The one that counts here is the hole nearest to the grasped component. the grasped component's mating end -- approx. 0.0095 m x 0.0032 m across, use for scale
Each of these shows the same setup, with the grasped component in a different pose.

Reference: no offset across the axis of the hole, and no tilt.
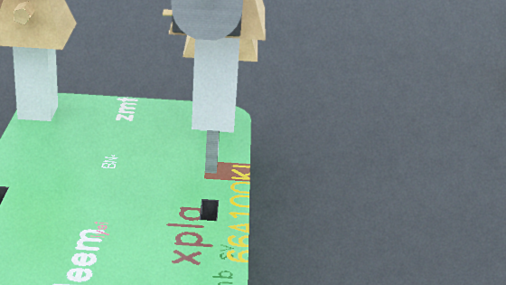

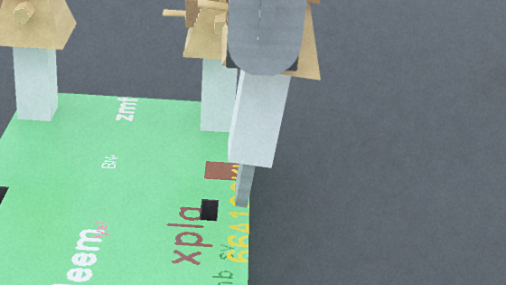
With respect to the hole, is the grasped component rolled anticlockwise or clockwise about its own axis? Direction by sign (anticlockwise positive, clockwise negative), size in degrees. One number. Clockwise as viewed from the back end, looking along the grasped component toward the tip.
2
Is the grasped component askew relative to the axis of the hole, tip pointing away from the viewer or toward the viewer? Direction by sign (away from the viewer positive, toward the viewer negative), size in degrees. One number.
0
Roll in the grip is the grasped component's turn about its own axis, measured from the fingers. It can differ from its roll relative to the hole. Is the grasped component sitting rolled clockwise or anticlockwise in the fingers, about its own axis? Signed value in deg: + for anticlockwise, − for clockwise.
0
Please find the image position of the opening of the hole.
(209, 209)
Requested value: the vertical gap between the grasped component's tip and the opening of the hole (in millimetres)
11
